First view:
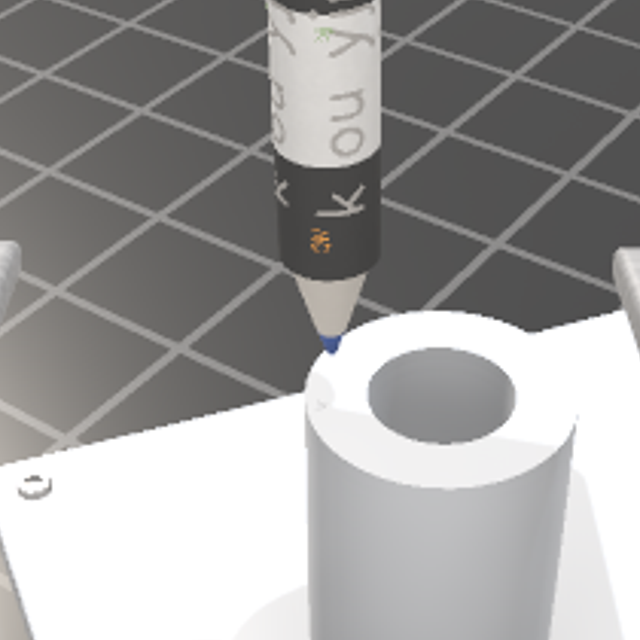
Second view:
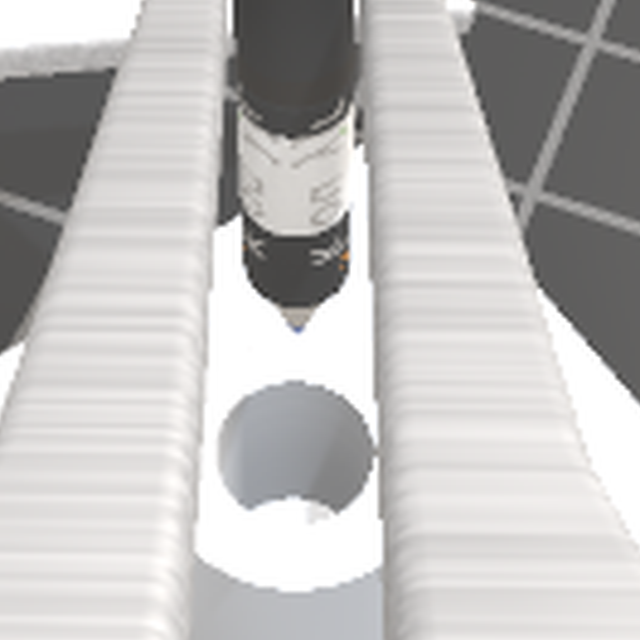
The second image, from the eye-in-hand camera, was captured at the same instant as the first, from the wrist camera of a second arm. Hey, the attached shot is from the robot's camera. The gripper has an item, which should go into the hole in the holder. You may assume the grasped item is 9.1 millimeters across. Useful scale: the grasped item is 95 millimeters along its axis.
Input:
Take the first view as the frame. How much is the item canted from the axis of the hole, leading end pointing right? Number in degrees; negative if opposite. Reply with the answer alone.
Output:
1
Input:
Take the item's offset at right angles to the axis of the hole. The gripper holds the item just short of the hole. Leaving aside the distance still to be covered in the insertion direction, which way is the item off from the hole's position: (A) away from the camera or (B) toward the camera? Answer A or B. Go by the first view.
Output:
A
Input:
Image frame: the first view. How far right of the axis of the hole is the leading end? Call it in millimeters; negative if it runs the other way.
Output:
-10
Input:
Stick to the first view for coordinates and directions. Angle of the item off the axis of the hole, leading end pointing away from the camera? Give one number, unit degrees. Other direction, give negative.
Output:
1
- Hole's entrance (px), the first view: (441, 394)
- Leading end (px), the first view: (331, 351)
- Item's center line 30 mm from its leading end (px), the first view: (325, 68)
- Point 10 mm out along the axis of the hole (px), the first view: (445, 308)
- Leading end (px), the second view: (297, 329)
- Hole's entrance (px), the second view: (295, 451)
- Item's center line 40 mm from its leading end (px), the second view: (295, 69)
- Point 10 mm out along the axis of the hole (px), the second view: (295, 398)
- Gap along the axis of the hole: 3 mm
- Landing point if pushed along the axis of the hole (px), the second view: (297, 345)
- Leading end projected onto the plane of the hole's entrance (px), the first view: (332, 376)
